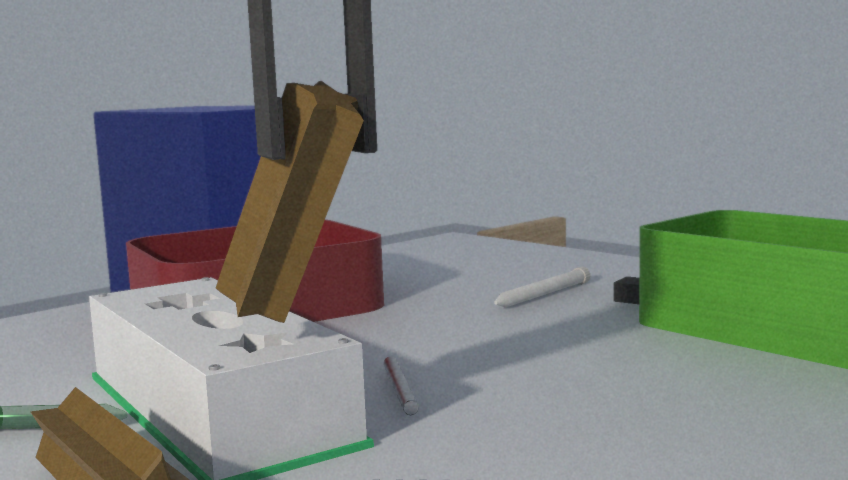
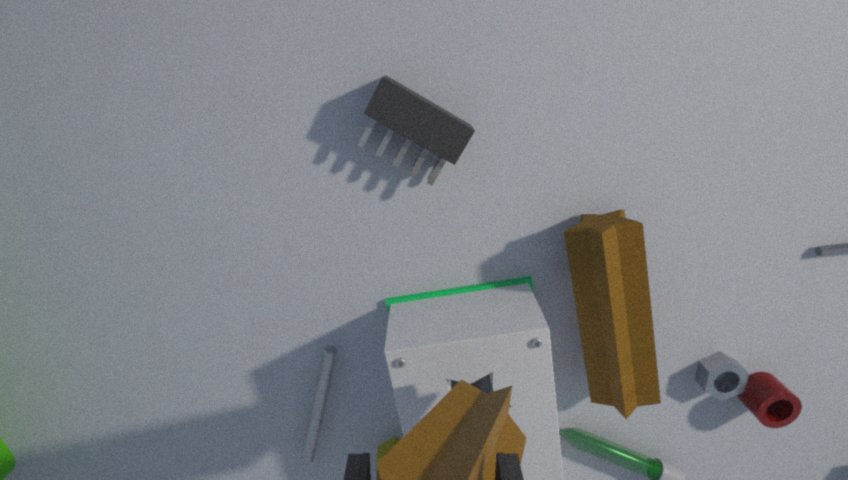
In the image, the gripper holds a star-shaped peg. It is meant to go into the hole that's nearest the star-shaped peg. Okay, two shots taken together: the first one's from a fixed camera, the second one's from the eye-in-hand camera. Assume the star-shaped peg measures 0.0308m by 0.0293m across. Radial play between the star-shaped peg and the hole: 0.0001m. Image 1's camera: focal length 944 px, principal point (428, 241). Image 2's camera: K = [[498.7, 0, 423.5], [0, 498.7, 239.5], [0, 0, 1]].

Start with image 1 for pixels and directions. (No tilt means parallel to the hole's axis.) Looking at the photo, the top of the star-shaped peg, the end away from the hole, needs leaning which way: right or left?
left

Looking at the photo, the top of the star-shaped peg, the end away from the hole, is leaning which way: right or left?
right

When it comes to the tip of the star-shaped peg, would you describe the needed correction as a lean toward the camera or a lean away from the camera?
Toward

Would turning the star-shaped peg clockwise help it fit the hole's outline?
No.

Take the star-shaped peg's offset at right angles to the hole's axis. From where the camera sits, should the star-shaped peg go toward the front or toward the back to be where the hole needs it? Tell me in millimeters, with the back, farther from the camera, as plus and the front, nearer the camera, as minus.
+7.7 mm

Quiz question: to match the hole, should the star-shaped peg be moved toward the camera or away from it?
Away from it

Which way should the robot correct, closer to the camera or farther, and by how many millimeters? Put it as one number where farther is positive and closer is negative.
+7.7 mm

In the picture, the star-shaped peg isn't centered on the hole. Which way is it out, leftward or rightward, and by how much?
Leftward, 0.9 mm

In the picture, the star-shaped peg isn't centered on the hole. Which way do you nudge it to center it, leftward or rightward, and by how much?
Rightward, 0.9 mm
